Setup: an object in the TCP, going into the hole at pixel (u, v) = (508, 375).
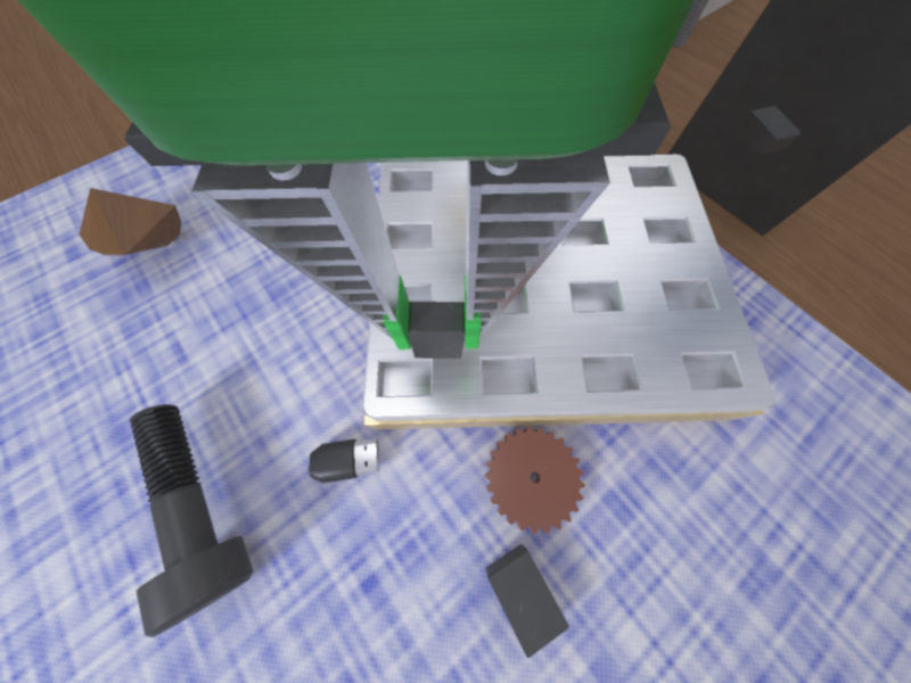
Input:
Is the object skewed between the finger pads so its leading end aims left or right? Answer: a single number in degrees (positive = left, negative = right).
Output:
3

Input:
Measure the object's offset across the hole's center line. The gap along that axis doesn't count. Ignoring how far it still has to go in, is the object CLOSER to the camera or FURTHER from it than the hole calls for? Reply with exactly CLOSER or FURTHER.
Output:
FURTHER

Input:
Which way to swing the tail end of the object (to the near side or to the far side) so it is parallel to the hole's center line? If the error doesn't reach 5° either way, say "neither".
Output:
neither

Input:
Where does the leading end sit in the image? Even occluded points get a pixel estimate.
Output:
[438, 345]

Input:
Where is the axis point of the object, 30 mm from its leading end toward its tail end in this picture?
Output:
[437, 320]

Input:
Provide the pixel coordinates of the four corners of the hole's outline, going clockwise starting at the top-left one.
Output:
[481, 359], [532, 357], [535, 391], [483, 393]

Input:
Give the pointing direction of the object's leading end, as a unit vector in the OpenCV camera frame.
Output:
[-0.04, 0.34, 0.94]

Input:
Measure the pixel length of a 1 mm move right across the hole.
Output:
2.0

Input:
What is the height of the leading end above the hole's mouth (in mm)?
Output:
7.7 mm

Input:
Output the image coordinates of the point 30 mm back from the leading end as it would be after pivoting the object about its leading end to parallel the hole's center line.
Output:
[433, 319]

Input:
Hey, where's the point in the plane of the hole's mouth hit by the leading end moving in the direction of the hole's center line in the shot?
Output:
[439, 350]

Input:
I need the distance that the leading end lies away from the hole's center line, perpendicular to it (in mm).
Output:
37.2 mm

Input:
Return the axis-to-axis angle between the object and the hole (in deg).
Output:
3°
